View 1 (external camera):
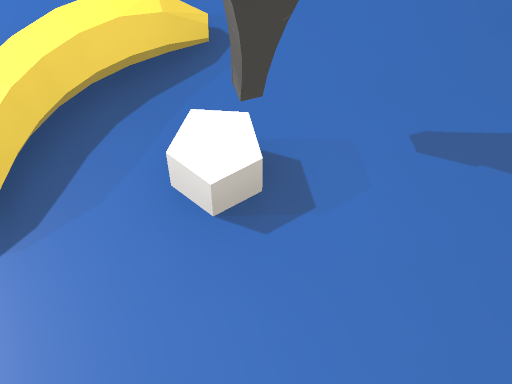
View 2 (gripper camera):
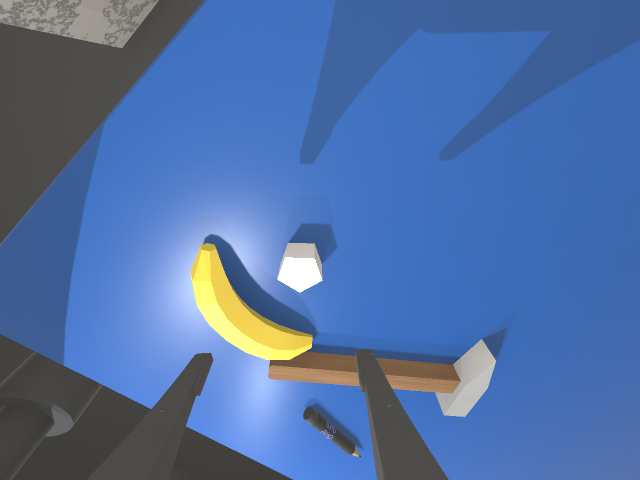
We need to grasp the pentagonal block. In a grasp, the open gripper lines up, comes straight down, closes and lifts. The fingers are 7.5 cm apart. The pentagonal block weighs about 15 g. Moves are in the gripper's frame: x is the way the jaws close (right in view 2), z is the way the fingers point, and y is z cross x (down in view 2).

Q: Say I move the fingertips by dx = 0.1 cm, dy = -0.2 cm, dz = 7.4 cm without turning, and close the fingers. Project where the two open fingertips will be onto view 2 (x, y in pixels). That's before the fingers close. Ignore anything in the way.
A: (246, 269) and (343, 266)

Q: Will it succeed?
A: Yes

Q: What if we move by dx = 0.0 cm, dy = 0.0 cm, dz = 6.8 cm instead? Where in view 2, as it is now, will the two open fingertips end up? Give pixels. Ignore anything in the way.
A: (243, 276) and (343, 273)

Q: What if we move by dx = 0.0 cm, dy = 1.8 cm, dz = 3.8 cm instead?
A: (237, 324) and (347, 321)

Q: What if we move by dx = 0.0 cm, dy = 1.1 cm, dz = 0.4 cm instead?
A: (219, 362) and (353, 358)

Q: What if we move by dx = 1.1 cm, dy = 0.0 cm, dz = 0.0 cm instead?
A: (234, 355) and (377, 351)
